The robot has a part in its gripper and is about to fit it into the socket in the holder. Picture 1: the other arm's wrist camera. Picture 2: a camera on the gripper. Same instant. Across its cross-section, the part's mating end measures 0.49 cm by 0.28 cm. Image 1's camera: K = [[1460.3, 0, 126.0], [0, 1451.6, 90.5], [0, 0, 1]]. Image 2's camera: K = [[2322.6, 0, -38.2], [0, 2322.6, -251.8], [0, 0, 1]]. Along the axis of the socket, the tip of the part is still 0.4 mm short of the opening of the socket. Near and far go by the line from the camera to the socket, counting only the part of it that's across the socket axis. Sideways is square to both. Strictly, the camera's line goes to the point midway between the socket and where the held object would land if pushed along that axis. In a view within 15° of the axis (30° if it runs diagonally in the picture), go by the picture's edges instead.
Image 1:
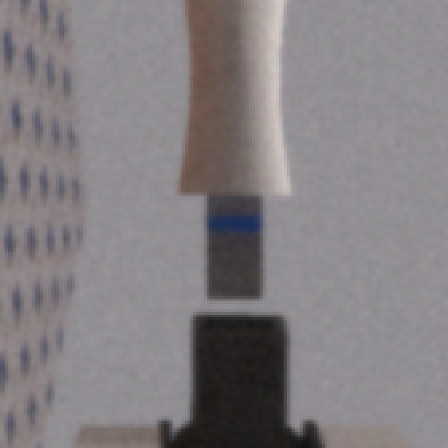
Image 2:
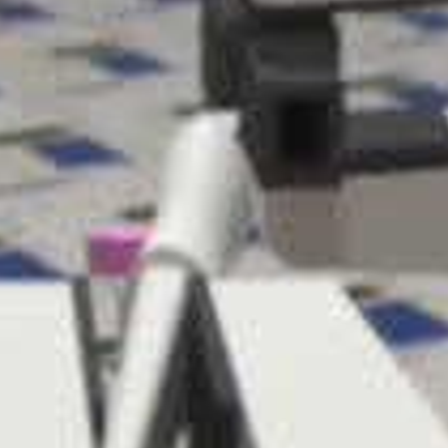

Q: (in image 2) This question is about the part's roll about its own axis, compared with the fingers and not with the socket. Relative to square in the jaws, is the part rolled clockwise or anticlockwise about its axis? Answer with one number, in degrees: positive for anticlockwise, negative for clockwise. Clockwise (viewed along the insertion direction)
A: 3
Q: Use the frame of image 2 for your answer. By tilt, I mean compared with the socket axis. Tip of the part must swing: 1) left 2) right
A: 1
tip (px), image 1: [233, 298]
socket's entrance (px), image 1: [239, 322]
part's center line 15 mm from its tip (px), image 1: [233, 128]
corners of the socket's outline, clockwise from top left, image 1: [206, 316], [272, 317], [273, 329], [206, 328]
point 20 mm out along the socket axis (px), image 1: [243, 88]
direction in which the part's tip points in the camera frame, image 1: [-0.01, 1.00, -0.06]
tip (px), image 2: [220, 146]
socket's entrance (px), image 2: [302, 136]
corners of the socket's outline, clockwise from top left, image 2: [277, 98], [328, 97], [326, 175], [276, 175]
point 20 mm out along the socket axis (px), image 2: [352, 250]
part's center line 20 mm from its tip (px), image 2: [188, 261]
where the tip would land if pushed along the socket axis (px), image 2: [219, 144]
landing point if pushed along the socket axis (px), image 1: [233, 303]
